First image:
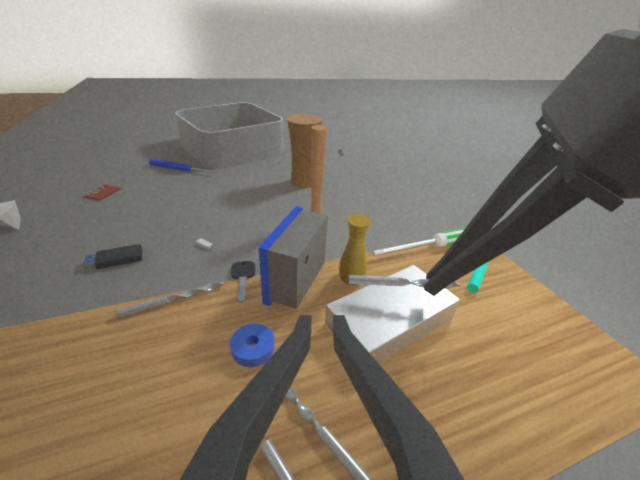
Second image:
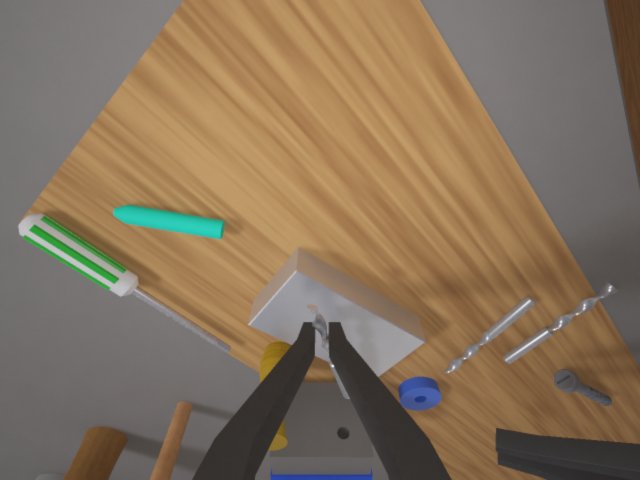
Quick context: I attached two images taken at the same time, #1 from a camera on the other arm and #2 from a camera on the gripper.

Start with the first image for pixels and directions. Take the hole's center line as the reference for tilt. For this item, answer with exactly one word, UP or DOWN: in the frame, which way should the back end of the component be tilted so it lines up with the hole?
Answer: DOWN
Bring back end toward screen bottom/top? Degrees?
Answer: Toward screen bottom, 13°
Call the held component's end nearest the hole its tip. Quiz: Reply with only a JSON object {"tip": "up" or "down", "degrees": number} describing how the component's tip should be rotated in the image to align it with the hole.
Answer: {"tip": "up", "degrees": 13}
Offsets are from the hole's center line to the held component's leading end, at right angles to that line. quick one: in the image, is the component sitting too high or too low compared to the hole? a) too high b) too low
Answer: b
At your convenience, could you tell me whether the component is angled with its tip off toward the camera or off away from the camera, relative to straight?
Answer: Toward
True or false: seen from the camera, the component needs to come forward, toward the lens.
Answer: True
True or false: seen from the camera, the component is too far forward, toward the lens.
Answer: False
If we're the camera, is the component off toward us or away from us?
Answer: away from us
